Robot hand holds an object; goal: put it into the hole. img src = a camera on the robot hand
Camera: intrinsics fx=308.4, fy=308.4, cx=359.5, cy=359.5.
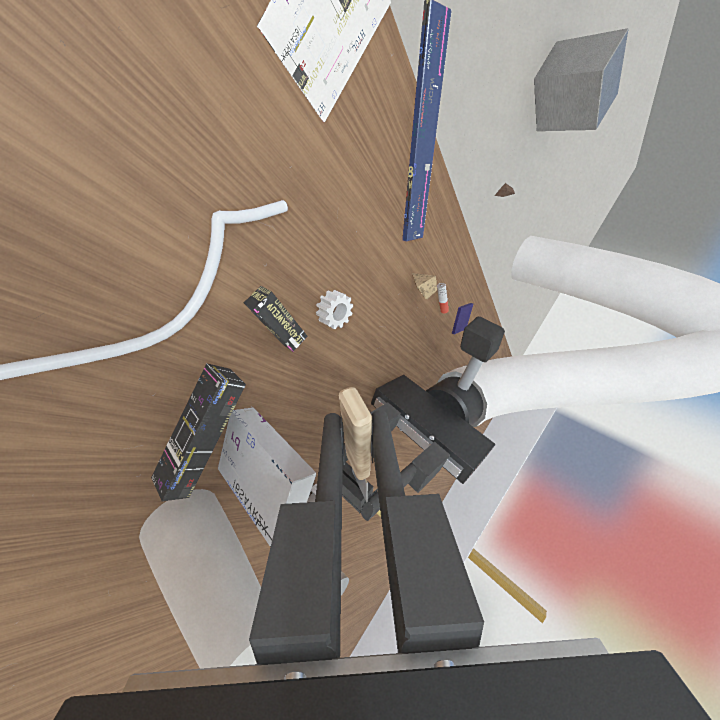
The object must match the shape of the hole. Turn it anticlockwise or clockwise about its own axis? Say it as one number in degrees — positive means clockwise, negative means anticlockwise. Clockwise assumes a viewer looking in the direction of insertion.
-23.0
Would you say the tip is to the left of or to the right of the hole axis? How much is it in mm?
right, 9 mm
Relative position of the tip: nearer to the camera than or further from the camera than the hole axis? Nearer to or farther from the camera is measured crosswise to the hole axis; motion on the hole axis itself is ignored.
nearer
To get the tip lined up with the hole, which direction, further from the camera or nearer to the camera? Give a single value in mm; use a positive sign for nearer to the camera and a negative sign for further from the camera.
-8
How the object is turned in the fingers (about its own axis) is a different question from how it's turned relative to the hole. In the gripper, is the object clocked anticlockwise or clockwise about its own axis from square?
anticlockwise
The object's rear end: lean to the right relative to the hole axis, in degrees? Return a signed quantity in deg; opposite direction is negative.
-1.8
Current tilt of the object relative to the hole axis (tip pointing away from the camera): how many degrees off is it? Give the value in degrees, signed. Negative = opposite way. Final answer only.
0.3
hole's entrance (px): [348, 476]
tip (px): [359, 486]
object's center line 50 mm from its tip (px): [358, 462]
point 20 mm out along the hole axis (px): [347, 467]
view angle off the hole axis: 18.4 degrees
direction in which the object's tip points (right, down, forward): [0.02, 0.63, 0.78]
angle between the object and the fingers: 62.1 degrees
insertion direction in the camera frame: [-0.02, 0.63, 0.78]
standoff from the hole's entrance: 2 mm
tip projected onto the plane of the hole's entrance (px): [359, 486]
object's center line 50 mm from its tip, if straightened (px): [360, 462]
